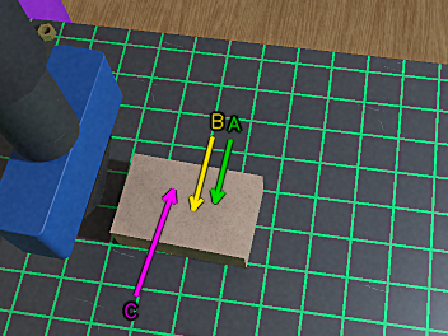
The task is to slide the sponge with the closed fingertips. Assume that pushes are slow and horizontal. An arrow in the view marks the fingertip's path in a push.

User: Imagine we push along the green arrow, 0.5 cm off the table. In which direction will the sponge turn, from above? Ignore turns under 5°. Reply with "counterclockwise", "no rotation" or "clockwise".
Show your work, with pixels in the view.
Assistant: The push goes from [230, 140] to [215, 201].
In the view, it goes mostly down.
The center of mass is at [190, 210]. Projected to the push's height, it's at [191, 214].
The push's line passes right of the center of mass.
Pushing down, right of the center of mass, turns it clockwise.
Answer: clockwise
